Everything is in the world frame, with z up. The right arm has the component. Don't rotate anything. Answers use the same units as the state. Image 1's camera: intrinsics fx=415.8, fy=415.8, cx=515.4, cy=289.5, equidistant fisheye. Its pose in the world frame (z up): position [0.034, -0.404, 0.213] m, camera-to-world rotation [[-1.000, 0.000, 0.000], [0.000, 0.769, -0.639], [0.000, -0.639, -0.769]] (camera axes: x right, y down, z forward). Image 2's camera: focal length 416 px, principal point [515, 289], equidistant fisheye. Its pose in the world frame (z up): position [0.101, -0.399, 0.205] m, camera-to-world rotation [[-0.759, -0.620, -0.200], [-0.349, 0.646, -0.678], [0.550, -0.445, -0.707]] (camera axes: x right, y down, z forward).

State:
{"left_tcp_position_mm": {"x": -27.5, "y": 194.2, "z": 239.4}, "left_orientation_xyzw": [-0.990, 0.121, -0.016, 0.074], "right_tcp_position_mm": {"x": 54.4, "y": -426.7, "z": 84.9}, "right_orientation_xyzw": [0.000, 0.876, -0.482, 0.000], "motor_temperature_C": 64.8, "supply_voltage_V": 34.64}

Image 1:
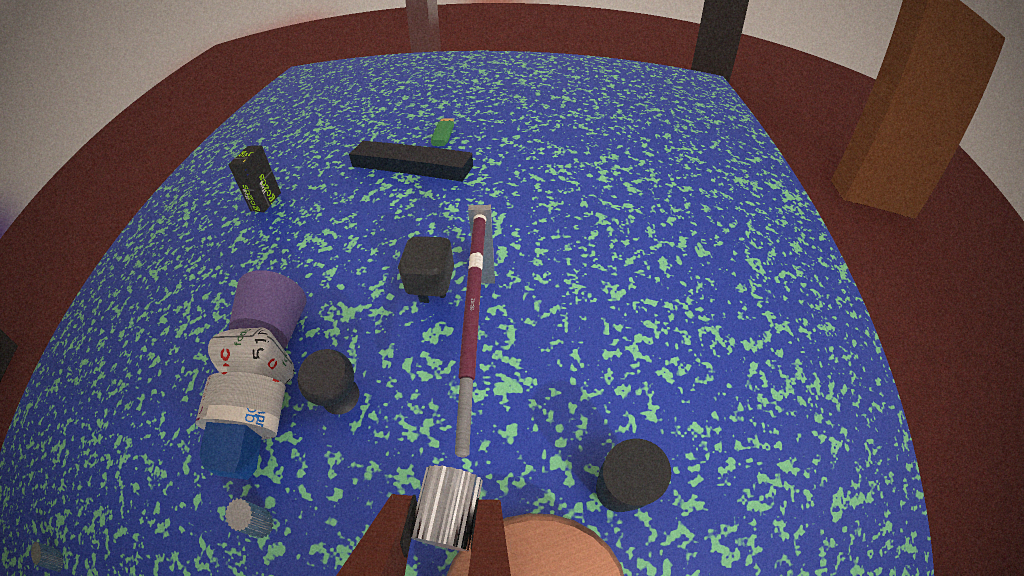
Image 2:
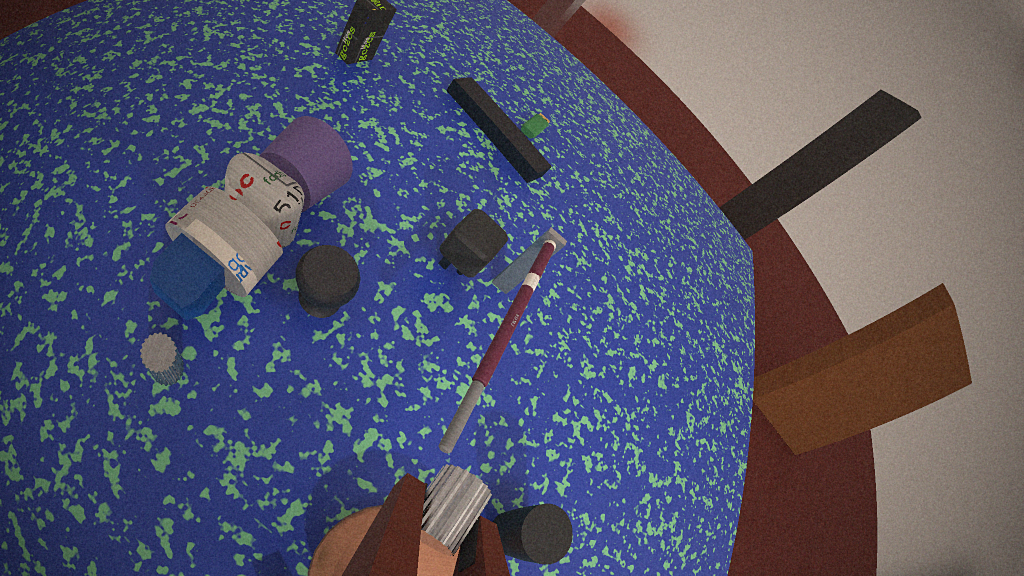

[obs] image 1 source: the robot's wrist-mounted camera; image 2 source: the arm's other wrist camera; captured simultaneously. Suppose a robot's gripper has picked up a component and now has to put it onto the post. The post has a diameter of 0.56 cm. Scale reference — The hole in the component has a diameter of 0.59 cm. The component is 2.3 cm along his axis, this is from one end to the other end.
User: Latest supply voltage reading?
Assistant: 34.64 V
